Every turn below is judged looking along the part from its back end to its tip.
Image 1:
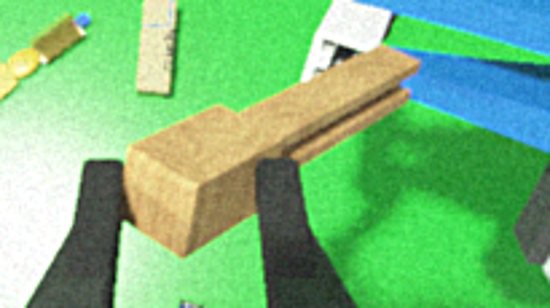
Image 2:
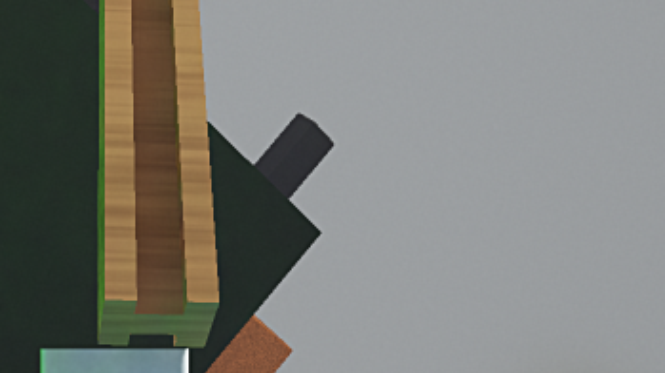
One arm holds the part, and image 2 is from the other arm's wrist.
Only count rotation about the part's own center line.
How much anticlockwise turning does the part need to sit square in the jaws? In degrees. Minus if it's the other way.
12
